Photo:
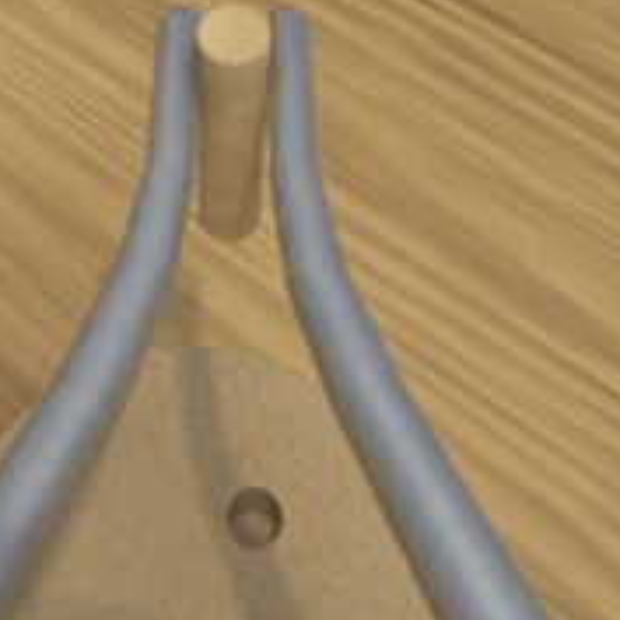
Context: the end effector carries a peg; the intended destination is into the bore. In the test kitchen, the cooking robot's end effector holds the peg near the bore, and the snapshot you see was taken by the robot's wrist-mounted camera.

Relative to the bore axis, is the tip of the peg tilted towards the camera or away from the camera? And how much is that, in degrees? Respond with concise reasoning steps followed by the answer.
Tip at [229, 212]
20 mm back along its center line: [232, 95]
If it were straight, that would be at [230, 89]
The difference has a component of 5.7 px towards the camera
At about 8.32 px/mm, that's 5.7 / 8.32 = 0.7 mm
Its rear end leans asin(0.7 / 20) = 2° that way, so its tip points away from the camera
So: Away, 2°
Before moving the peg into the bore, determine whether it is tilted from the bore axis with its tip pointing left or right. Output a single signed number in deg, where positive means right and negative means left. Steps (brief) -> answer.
Tip at [229, 212]
20 mm back along its center line: [232, 95]
If it were straight, that would be at [230, 89]
The difference has a component of 2.1 px right
At about 10.06 px/mm, that's 2.1 / 10.06 = 0.2 mm
Its rear end leans asin(0.2 / 20) = 1° that way, so its tip points left
So: -1
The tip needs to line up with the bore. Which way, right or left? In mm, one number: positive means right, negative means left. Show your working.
Tip at [229, 212], bore at [254, 517]
Gap along the axis ≈ 50.8 mm
Pushed straight in, it lands at [226, 453]
Its miss has a component of 30.0 px left
Scale that way ≈ 7.9 px/mm
Offset = 30.0 / 7.9 = 3.8 mm
So: 3.8
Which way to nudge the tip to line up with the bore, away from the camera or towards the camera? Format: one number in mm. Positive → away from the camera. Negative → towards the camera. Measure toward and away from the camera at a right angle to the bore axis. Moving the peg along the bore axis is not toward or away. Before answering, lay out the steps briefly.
Tip at [229, 212], bore at [254, 517]
Gap along the axis ≈ 50.8 mm
Pushed straight in, it lands at [226, 453]
Its miss has a component of 62.9 px away from the camera
Scale that way ≈ 8.6 px/mm
Offset = 62.9 / 8.6 = 7.3 mm
So: -7.3
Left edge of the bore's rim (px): [226, 516]
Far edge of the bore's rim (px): [255, 487]
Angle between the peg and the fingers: 88°
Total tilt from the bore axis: 2°
